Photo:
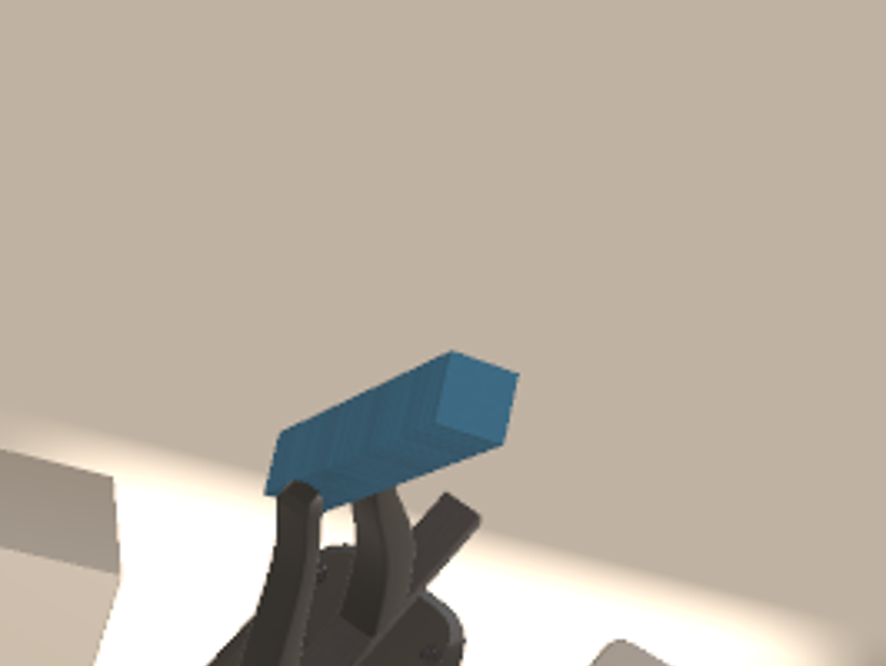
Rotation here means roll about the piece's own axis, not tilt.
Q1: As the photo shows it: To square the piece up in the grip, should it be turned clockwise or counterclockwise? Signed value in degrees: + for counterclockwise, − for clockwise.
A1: -29
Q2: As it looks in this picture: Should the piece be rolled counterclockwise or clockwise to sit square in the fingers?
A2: clockwise
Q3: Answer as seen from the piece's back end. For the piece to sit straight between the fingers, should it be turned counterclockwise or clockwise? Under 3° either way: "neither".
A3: counterclockwise
